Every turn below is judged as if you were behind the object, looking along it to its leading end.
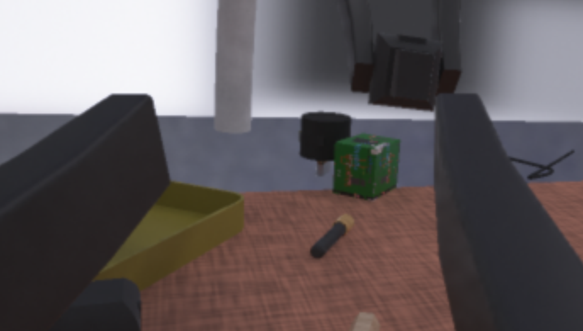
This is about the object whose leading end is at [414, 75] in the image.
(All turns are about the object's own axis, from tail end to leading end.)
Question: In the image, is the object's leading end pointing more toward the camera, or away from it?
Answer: toward
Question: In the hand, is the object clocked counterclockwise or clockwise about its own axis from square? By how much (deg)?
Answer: 3° counterclockwise
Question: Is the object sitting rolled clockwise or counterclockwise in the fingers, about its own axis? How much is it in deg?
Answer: 3° counterclockwise
